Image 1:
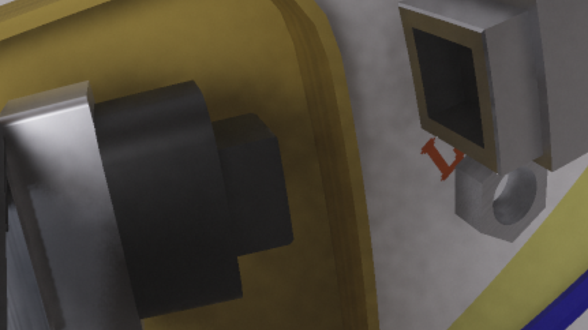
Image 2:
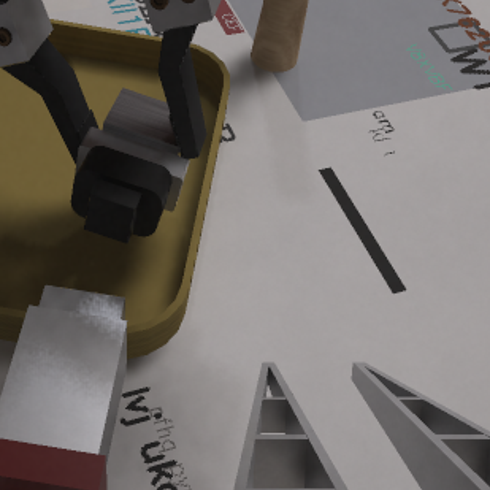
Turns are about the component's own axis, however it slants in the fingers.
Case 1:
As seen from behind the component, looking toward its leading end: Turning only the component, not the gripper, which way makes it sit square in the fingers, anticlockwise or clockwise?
Clockwise
